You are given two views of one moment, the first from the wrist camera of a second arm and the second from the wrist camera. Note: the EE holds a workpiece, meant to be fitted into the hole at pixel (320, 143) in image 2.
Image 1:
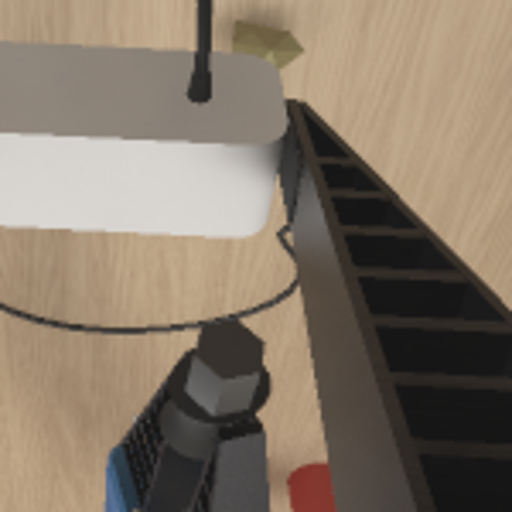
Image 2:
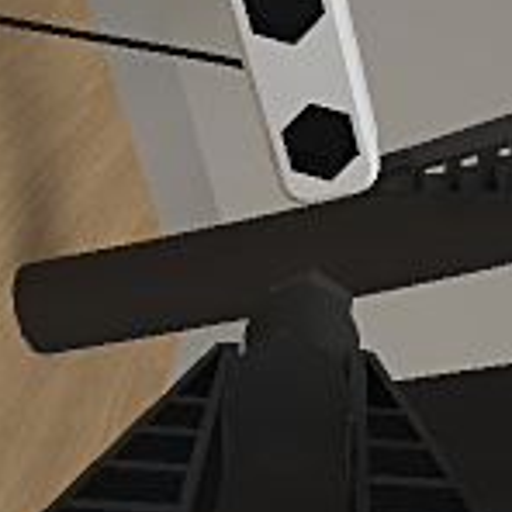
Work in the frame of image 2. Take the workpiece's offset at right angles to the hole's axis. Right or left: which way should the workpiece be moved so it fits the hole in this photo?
left
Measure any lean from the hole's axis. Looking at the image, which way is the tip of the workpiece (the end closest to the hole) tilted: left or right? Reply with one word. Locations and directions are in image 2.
right
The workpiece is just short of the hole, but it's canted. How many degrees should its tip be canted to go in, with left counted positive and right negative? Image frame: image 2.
+4°
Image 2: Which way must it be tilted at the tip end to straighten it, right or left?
left
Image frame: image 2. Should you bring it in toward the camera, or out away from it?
In toward the camera
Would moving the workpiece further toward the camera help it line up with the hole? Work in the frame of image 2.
Yes
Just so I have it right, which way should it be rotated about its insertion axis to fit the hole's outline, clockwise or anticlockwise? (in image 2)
Anticlockwise
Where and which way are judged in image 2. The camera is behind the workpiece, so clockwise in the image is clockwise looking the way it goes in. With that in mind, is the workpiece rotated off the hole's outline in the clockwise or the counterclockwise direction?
It's rotated off in the clockwise direction.
